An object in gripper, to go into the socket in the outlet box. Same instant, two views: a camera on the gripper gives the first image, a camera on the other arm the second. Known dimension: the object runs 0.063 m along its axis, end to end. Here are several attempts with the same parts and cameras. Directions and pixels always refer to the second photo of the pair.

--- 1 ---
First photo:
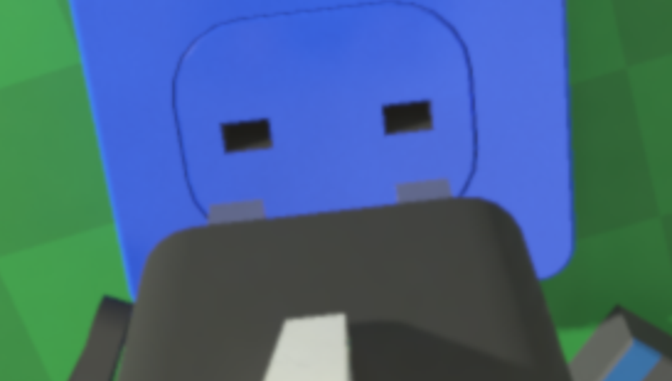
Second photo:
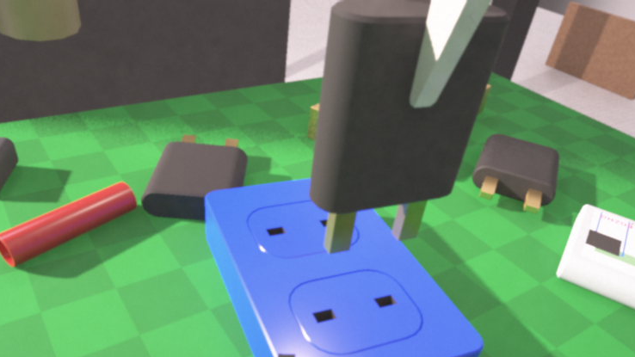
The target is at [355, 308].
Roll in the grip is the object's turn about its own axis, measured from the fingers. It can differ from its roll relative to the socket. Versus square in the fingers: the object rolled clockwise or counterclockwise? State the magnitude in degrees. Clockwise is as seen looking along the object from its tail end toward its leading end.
0°
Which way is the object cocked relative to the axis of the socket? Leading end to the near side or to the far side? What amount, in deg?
0°

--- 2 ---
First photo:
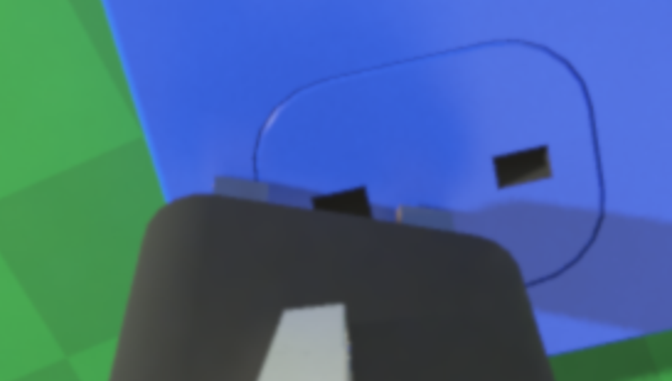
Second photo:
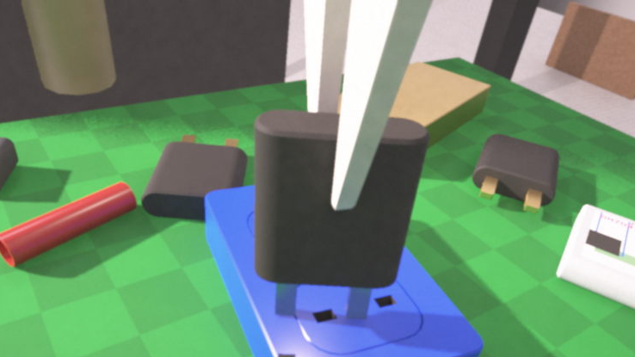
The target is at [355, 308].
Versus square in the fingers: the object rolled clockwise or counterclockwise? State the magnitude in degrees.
clockwise, 17°
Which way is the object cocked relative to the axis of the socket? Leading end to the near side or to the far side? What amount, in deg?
near side, 1°

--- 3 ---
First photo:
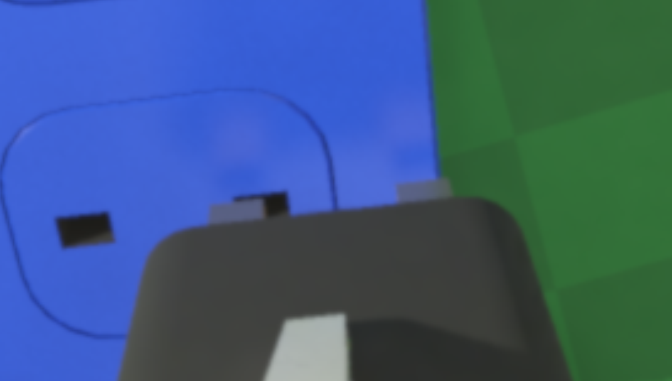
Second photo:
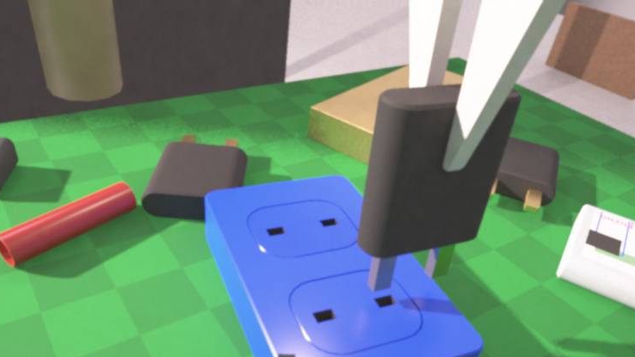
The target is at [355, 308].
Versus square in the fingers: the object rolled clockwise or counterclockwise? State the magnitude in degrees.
0°
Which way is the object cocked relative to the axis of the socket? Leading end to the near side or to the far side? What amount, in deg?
near side, 3°

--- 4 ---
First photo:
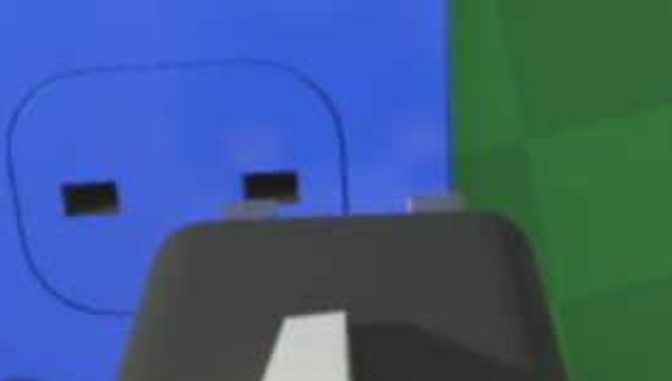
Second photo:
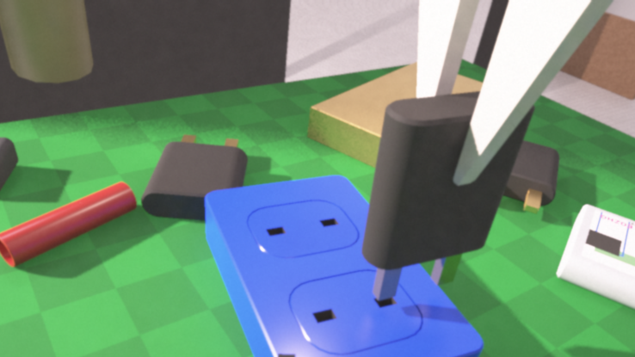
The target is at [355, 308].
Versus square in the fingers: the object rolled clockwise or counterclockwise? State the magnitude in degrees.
clockwise, 4°

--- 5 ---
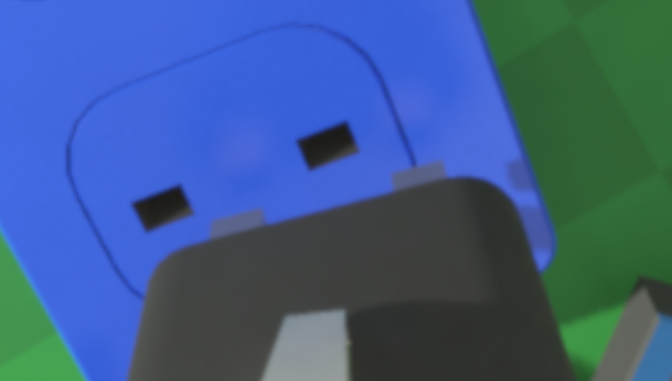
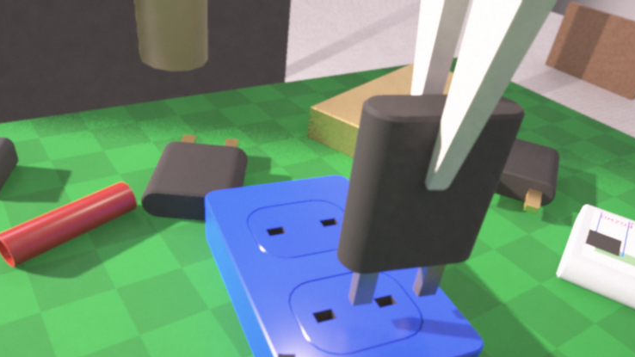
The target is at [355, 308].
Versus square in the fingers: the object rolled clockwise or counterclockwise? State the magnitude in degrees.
counterclockwise, 9°
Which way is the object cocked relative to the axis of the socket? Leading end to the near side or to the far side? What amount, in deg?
near side, 1°

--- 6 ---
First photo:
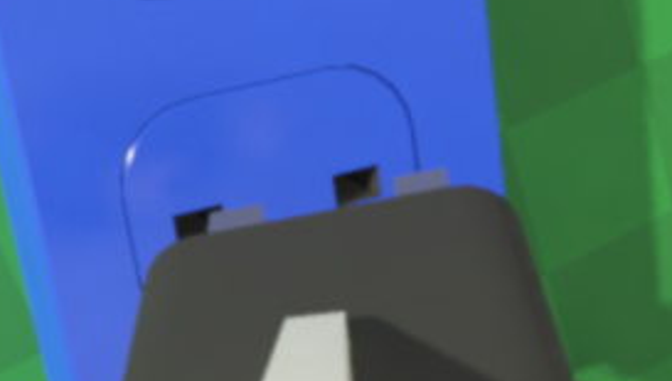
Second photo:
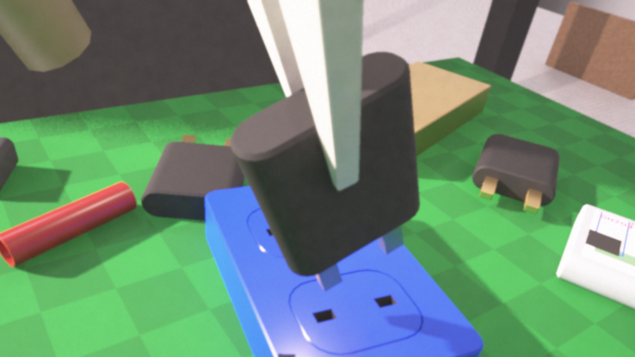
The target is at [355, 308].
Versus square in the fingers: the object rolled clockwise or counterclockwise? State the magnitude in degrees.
counterclockwise, 5°
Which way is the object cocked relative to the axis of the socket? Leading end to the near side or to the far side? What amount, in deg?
far side, 20°
